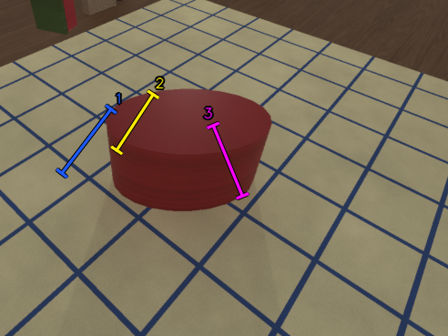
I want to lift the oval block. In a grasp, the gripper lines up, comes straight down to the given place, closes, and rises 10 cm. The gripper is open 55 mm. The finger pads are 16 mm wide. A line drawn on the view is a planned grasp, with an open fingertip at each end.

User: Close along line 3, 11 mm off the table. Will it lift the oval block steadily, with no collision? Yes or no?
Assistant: Yes
